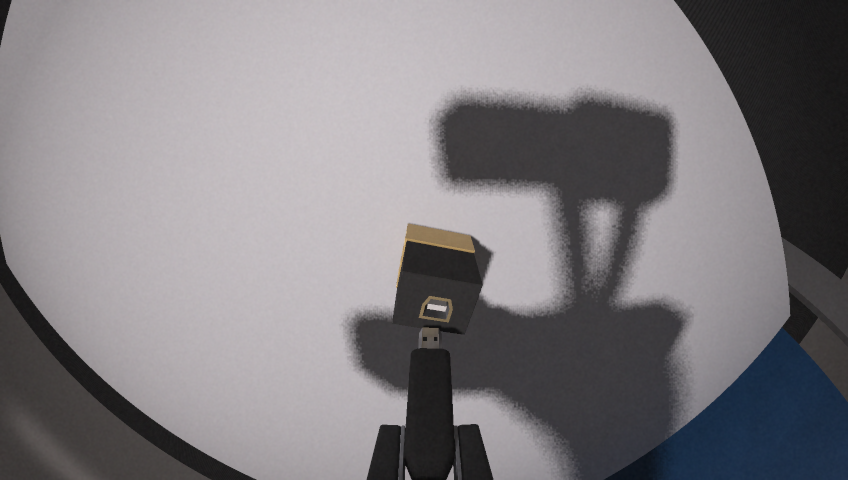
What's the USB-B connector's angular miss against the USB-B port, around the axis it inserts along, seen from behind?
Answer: 12 degrees counterclockwise
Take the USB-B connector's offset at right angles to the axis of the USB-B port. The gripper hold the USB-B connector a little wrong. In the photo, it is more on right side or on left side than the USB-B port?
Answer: Left side
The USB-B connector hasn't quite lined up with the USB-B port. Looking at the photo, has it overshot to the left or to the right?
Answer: It has overshot to the left.
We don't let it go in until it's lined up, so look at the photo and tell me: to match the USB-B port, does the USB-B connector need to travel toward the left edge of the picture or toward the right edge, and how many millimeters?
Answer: Toward the right edge, 2.5 mm
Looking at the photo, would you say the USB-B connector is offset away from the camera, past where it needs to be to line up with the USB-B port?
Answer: Yes
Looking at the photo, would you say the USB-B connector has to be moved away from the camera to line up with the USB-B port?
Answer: No
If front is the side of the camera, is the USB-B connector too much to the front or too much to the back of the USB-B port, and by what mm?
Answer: Too much to the back, 10.3 mm.
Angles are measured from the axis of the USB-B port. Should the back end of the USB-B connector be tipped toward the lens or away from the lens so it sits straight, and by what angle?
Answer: Toward the lens, 3°
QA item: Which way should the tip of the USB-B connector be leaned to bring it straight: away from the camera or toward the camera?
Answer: The tip should be leaned 3° away from the camera.
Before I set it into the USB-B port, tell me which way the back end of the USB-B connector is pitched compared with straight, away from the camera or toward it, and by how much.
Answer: Away from the camera by 3°
